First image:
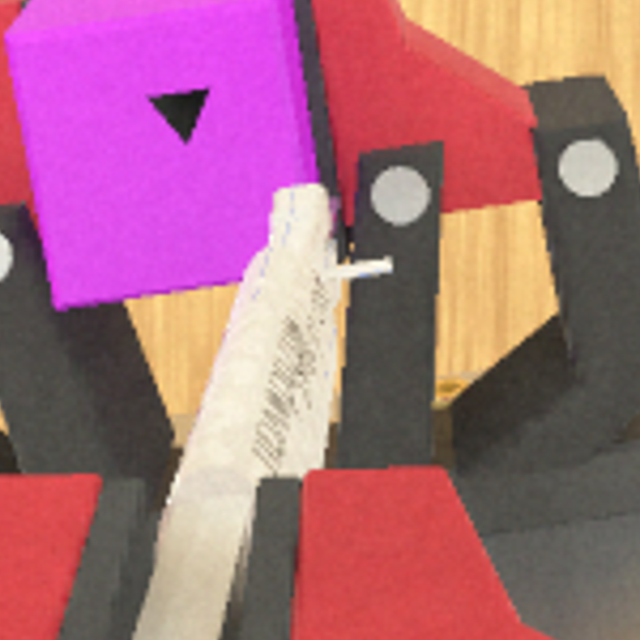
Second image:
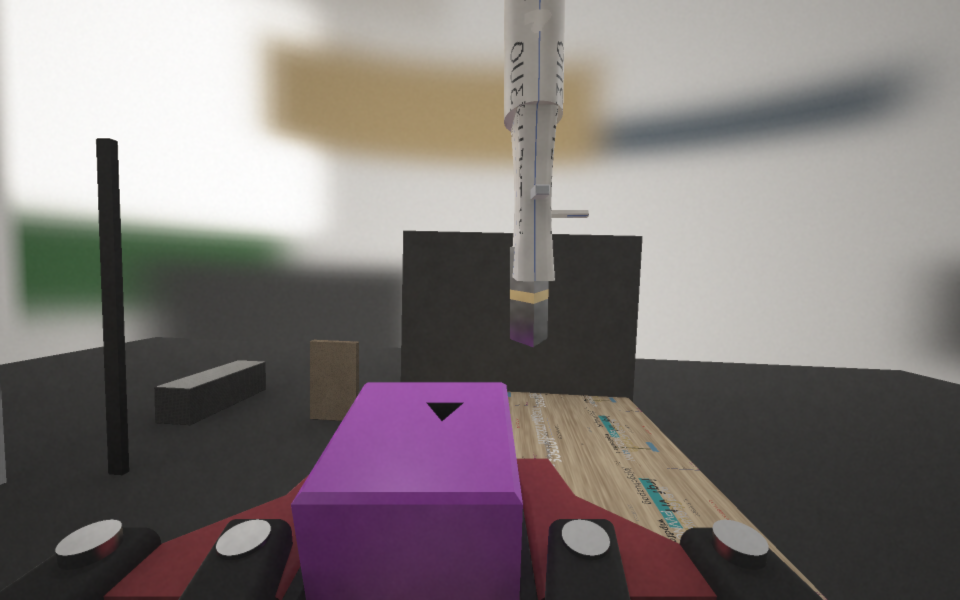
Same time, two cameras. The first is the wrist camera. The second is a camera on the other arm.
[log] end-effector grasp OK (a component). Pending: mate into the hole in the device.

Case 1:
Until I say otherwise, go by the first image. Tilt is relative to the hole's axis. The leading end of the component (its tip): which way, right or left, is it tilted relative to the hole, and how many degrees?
Right, 3°
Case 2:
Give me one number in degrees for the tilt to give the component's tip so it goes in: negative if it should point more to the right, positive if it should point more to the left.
+3°
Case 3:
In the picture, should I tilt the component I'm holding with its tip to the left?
Yes
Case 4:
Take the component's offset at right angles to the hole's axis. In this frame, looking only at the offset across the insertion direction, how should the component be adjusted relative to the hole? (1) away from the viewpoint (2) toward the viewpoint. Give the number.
2
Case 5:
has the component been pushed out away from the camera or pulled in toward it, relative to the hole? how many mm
pushed out away from the camera, 1.4 mm
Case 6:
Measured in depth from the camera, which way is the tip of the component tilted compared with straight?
Away from the camera
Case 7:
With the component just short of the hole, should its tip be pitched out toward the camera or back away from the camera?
Out toward the camera
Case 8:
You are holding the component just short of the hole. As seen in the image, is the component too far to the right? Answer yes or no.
Yes
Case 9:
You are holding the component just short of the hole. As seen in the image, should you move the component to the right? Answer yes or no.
No
